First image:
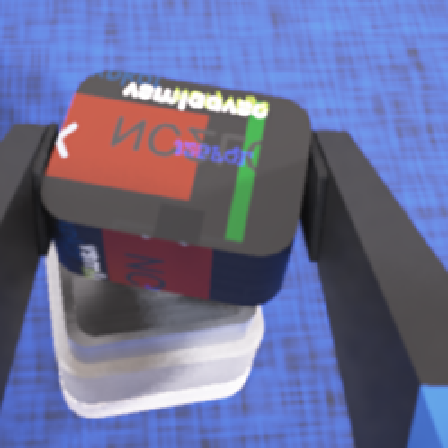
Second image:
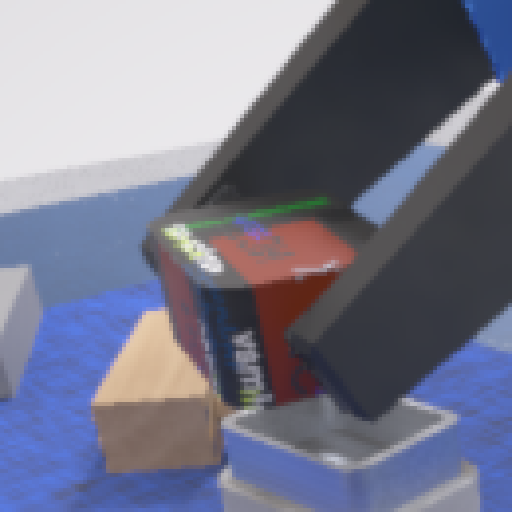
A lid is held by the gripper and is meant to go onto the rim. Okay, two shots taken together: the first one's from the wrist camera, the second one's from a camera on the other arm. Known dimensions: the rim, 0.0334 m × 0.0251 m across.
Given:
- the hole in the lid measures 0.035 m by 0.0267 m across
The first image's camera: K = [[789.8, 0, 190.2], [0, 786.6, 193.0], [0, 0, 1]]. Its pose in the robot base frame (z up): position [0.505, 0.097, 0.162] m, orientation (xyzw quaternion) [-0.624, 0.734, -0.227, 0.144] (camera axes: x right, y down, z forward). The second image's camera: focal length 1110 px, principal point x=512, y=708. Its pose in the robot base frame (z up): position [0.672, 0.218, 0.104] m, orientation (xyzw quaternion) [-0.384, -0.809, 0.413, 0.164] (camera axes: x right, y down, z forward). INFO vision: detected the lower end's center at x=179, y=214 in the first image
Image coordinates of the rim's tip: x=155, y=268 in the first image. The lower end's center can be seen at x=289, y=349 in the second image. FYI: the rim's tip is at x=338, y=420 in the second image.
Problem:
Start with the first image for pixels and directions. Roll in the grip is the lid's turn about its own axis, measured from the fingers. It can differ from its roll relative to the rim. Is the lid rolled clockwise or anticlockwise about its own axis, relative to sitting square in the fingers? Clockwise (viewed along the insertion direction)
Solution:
clockwise
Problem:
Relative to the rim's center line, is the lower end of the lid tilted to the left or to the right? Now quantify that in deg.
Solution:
right, 3°
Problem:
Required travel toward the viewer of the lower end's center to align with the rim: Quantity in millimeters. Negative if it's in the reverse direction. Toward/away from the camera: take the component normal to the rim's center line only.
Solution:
4.8
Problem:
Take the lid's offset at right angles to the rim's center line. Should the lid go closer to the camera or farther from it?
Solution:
Closer
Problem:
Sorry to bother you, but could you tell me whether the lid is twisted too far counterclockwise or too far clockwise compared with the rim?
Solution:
Clockwise
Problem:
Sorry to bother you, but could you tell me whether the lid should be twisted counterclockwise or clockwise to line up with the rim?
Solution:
Counterclockwise
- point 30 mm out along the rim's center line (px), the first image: x=161, y=179
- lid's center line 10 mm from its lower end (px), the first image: x=180, y=181
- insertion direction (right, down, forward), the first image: [-0.07, 0.51, 0.86]
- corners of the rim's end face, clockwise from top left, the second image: x=211, y=423, x=327, y=374, x=468, y=417, x=351, y=474
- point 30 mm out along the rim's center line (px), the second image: x=307, y=221
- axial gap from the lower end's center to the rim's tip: 11.8 mm
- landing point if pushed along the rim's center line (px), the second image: x=302, y=421
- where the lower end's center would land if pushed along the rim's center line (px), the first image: x=175, y=246
